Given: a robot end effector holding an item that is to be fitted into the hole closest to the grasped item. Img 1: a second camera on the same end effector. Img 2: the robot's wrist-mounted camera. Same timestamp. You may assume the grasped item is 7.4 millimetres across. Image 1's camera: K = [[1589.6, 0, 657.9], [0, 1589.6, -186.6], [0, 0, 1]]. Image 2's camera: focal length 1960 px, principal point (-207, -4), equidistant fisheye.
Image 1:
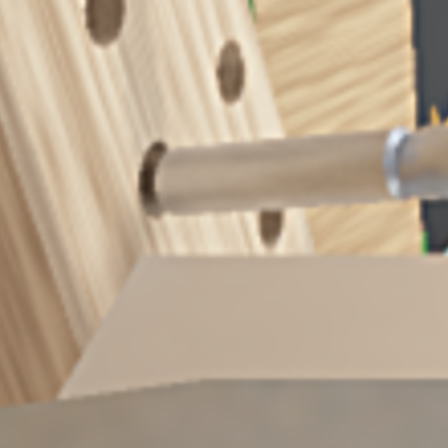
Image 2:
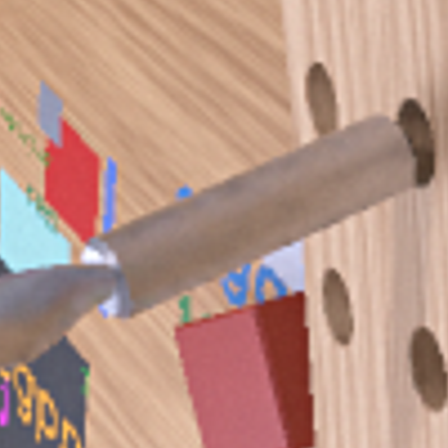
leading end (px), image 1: (173, 182)
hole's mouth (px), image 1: (158, 179)
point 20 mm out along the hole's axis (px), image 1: (329, 174)
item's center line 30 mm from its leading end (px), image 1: (405, 163)
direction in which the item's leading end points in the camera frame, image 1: [-0.91, 0.15, 0.39]
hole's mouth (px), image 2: (414, 142)
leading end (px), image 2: (396, 149)
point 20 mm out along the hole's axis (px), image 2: (206, 183)
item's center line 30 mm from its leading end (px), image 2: (106, 279)
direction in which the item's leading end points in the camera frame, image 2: [0.91, -0.33, 0.26]
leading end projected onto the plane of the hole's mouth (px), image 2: (417, 145)
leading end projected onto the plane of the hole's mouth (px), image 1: (155, 182)
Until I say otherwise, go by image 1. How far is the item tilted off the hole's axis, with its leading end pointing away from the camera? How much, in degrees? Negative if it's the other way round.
13
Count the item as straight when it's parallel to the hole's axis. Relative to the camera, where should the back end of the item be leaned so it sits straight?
Away from the camera
